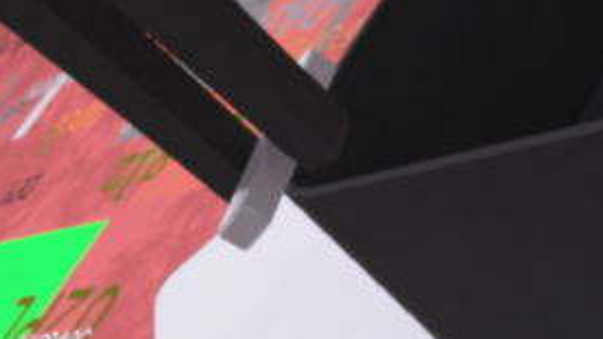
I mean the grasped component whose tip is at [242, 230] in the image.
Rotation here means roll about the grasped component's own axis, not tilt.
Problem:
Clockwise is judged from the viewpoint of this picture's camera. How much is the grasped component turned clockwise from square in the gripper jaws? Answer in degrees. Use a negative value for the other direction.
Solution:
-18

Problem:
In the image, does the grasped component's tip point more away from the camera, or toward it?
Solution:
Toward

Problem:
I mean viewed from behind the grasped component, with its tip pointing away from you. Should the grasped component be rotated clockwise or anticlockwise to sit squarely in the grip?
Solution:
Anticlockwise
